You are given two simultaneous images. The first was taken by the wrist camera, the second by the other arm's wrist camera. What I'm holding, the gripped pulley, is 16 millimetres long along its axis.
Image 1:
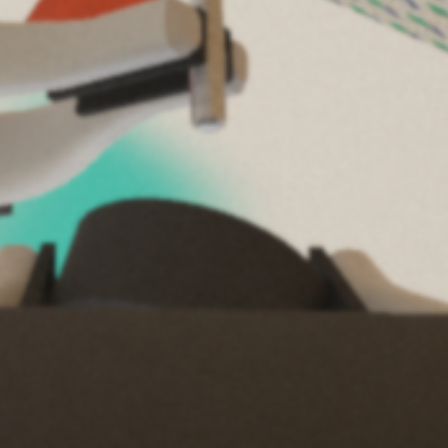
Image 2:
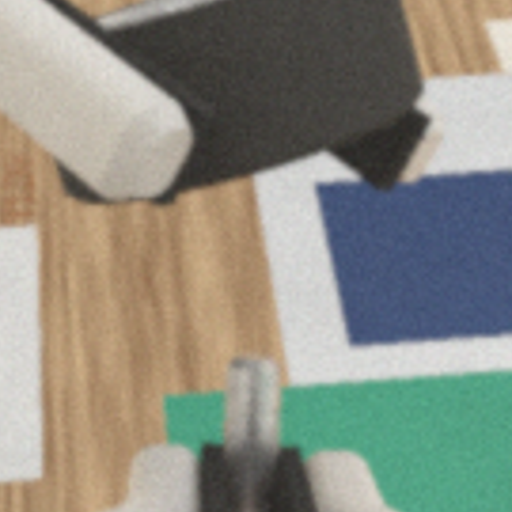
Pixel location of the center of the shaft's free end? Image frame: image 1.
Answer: (208, 129)

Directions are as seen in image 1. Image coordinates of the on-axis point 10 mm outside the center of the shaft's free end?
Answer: (210, 189)

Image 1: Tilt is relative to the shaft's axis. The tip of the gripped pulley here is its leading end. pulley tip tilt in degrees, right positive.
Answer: 15

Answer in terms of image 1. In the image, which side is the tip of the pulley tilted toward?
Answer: Right

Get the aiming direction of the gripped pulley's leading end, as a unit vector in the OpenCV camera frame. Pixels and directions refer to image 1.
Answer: [0.30, -0.77, 0.57]

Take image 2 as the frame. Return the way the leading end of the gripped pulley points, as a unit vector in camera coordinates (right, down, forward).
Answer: [0.29, 0.94, 0.20]

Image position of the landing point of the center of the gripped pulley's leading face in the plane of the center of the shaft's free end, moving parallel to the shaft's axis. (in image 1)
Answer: (197, 126)

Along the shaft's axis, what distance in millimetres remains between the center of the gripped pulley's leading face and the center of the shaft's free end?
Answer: 22 mm

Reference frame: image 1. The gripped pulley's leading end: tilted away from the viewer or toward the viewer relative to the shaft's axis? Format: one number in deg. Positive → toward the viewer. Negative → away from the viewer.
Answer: -12

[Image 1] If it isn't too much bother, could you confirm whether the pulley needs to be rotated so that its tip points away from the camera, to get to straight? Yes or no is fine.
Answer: No

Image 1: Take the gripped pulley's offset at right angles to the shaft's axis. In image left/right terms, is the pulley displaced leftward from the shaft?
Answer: Yes

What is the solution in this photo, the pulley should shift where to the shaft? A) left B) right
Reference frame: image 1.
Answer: B

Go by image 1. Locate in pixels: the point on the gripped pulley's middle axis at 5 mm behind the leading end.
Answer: (191, 296)

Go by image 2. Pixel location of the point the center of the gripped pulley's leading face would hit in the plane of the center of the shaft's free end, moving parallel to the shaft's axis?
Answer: (236, 357)

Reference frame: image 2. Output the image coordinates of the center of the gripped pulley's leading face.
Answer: (244, 143)

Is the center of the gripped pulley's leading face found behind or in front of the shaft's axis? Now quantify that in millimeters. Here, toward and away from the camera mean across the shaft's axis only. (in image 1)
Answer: In front, 1 mm

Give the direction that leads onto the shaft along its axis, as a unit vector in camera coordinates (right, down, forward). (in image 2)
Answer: [-0.03, 1.00, 0.08]

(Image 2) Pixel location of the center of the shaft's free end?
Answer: (254, 356)

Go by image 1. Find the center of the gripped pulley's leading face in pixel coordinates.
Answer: (199, 266)

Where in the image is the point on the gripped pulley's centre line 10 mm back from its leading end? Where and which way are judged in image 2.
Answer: (216, 50)

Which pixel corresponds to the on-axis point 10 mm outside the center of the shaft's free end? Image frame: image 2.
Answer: (257, 261)
